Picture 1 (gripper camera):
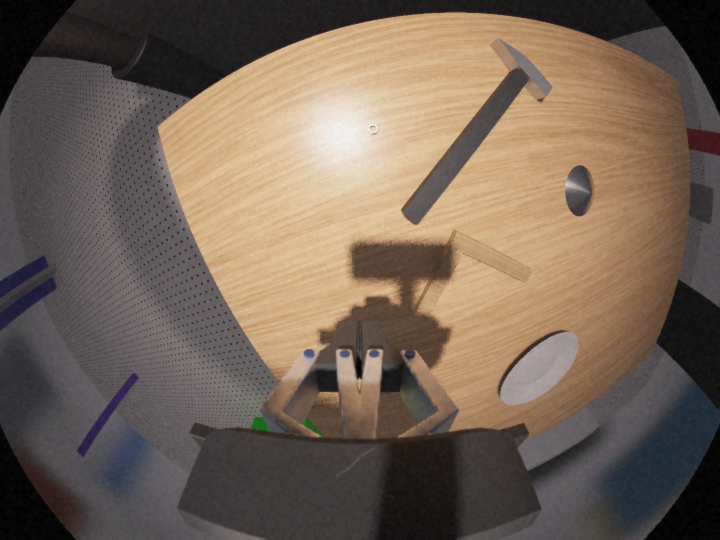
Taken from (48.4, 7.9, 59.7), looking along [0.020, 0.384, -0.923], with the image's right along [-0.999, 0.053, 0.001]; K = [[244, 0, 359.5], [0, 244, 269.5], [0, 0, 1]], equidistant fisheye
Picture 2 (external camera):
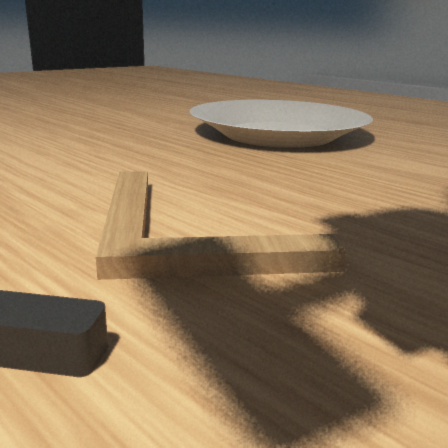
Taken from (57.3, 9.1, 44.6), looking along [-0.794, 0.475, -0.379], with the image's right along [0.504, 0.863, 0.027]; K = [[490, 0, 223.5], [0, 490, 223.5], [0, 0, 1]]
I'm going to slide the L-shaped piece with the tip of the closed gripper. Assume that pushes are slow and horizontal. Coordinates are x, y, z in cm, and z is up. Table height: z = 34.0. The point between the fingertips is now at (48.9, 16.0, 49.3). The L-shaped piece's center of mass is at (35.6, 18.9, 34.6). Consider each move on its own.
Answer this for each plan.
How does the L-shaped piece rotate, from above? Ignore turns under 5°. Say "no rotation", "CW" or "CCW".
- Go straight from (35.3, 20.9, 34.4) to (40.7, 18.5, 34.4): CW
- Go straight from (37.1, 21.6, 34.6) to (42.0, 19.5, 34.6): CW
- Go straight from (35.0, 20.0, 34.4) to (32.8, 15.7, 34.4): CCW
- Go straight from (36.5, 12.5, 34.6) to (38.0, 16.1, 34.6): CCW
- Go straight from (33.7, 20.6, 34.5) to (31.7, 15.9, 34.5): CCW
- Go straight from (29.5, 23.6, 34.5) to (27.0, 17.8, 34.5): CCW
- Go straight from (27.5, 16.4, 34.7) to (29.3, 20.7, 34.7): CW
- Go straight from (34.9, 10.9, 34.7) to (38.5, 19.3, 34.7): CCW
